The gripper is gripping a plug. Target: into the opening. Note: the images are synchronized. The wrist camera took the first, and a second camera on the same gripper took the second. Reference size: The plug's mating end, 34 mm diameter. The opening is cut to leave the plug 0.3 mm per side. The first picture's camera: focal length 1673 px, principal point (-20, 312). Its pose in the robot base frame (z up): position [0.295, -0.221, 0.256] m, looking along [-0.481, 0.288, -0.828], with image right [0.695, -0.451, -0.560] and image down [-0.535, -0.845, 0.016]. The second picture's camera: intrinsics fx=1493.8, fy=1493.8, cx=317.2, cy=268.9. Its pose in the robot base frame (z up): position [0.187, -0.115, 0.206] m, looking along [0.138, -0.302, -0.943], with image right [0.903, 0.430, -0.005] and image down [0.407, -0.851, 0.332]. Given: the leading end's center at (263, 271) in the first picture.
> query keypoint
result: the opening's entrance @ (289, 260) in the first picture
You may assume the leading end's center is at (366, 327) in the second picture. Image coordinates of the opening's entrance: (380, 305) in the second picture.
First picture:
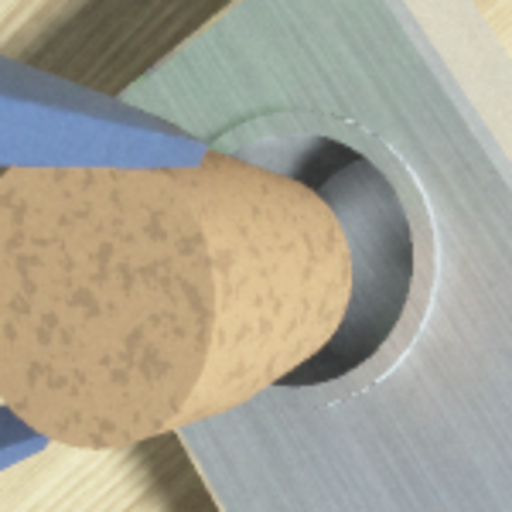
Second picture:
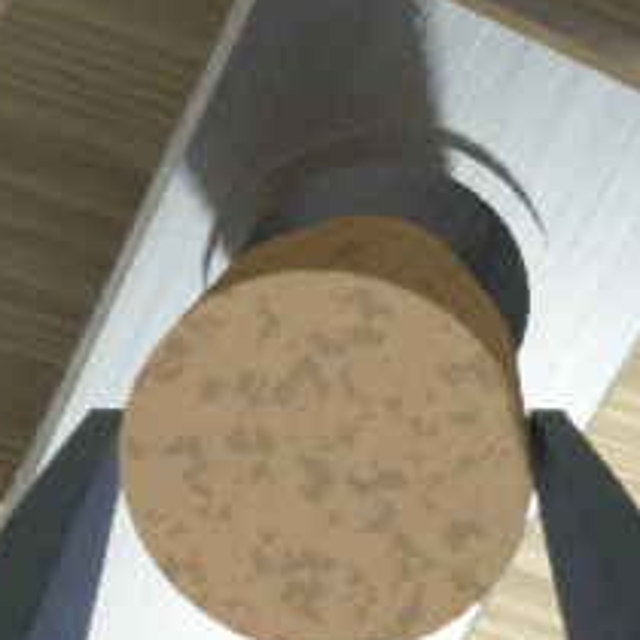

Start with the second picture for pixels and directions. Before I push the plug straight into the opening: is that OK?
Not yet. Tilt the plug's rear end 6.6° right and 4.0° farther from the camera, pivoting on its leading end. Move the plug 2 mm right. Then slide it straight in.
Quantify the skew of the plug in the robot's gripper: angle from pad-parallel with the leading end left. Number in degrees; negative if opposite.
-6.9
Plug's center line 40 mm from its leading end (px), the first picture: (82, 294)
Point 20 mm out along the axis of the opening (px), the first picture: (225, 258)
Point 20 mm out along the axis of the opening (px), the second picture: (387, 374)
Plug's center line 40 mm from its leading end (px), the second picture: (322, 471)
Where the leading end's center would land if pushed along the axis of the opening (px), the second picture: (365, 306)
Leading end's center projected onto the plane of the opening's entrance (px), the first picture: (283, 271)
